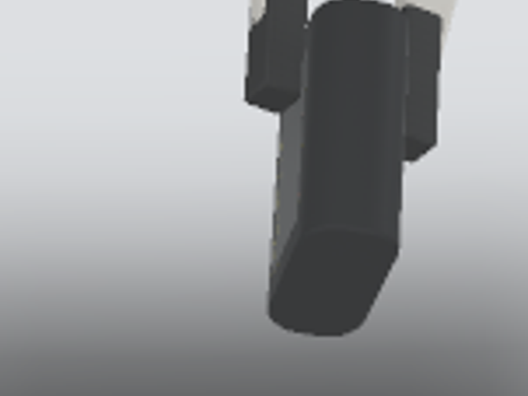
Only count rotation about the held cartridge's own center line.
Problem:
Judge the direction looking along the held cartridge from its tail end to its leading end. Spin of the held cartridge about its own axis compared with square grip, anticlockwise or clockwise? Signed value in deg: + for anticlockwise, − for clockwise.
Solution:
-17.9

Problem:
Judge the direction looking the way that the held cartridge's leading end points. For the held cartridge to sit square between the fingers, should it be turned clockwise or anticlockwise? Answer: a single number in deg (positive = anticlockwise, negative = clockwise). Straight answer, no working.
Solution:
+17.9
